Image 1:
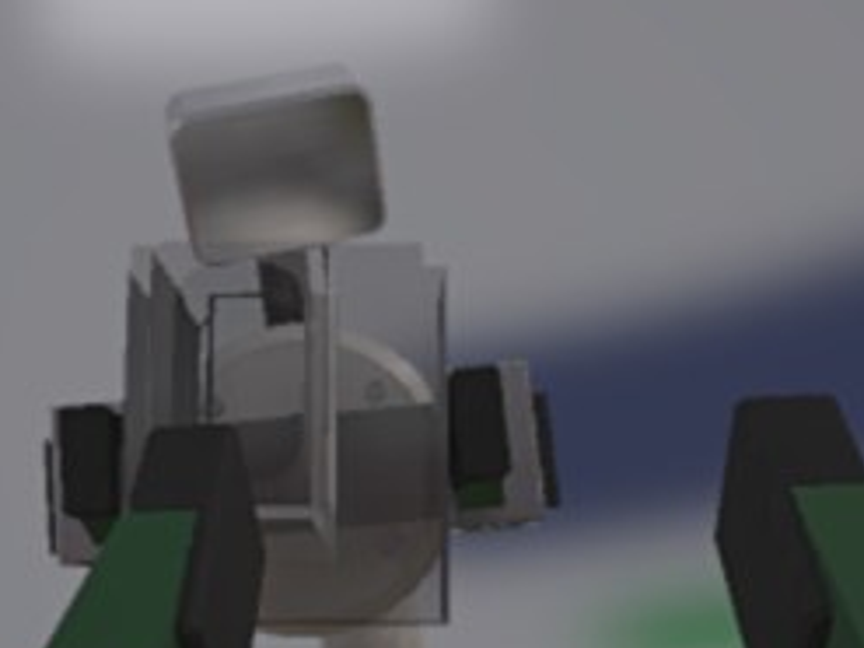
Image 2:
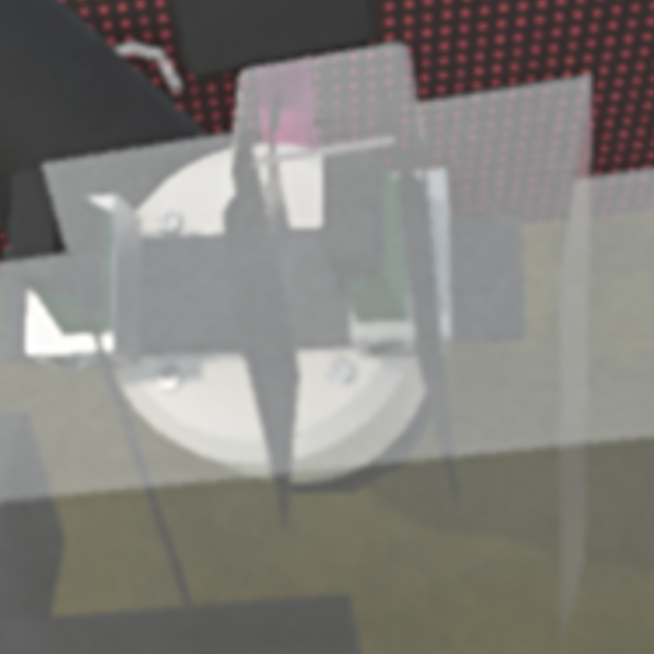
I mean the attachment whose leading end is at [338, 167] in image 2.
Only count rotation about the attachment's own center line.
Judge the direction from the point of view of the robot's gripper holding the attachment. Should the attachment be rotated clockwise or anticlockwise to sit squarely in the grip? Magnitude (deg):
6° clockwise
